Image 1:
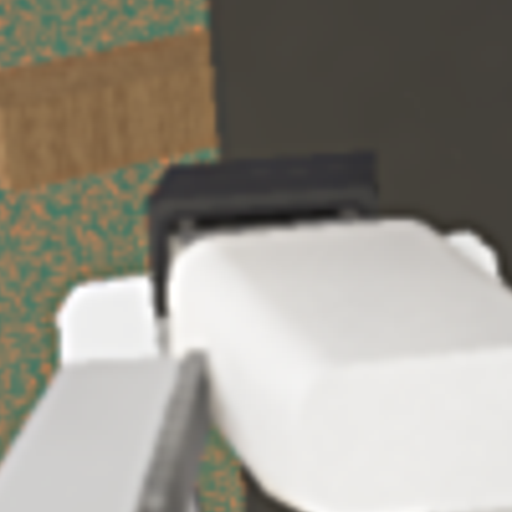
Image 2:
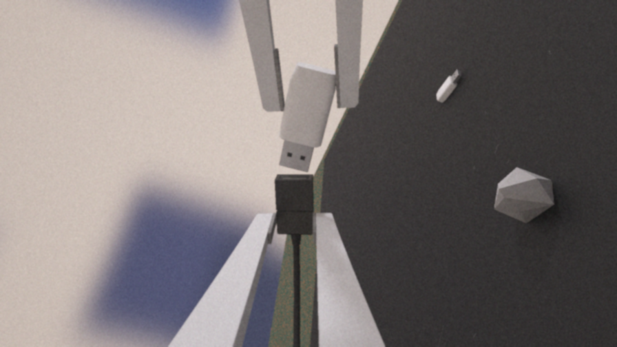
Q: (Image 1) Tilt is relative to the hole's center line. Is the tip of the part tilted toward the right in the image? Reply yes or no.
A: no

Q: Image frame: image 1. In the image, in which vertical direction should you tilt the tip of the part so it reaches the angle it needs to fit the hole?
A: Down

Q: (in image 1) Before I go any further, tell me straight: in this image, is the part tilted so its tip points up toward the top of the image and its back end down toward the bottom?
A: Yes
